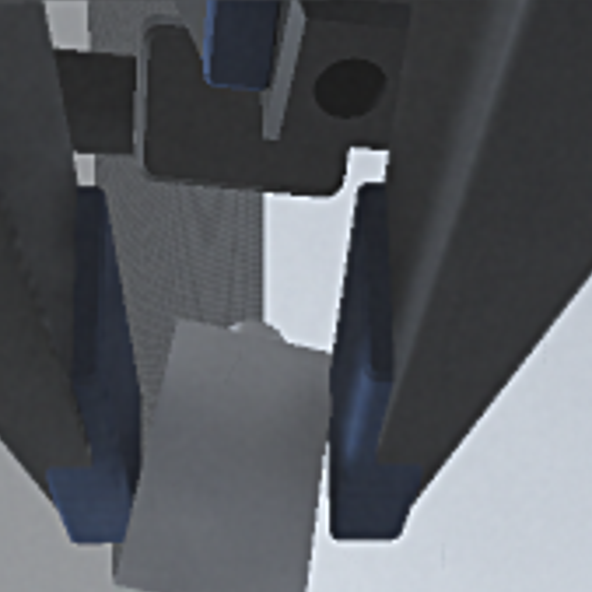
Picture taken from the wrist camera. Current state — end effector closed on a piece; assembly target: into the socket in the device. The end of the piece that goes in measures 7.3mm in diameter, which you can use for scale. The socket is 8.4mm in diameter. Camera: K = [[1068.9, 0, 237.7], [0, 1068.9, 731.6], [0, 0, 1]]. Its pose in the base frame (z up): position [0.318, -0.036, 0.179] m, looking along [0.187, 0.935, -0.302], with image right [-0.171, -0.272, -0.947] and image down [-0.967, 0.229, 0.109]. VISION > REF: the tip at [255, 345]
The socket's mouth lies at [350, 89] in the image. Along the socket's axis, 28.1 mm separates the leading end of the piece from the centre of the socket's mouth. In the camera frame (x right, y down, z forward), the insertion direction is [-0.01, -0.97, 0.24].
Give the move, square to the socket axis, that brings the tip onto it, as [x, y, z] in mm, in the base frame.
[-1.5, -9.8, -8.7]

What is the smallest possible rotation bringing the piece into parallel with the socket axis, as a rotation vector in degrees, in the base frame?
[-2, -12, -11]

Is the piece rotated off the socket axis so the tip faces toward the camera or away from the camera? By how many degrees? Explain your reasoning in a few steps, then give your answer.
If it were straight, the piece would be seen about 57° from end-on
It's seen about 42° from end-on
Its back end leans 57 - 42 = 15° toward the camera, so its tip points away from the camera
Answer: 15 degrees away

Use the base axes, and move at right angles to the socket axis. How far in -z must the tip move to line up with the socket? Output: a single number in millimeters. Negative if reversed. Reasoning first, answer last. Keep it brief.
Move right ≈ 11.7 mm, along [-0.16, -0.35, -0.92]
Move away from the camera ≈ -6.1 mm, along [-0.06, 0.94, -0.34]
z: 11.7 × -0.92 + -6.1 × -0.34 = -8.7 mm
Answer: 8.7

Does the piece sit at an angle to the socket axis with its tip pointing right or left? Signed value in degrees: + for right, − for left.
7

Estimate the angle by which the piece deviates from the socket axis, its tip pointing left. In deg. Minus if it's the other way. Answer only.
-7

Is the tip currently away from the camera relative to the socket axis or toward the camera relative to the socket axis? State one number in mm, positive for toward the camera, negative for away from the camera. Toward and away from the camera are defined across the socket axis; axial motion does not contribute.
-6.1

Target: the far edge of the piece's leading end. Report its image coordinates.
[256, 369]

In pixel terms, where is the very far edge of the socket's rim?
[349, 118]

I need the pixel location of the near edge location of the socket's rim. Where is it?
[351, 58]

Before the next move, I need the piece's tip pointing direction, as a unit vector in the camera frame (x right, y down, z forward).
[0.14, -0.87, 0.47]

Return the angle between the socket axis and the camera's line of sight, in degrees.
46

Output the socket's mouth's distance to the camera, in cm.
14.3 cm

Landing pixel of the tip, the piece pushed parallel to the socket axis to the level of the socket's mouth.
[251, 138]

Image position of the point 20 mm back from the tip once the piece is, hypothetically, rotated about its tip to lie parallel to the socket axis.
[258, 506]

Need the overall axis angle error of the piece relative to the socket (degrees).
17
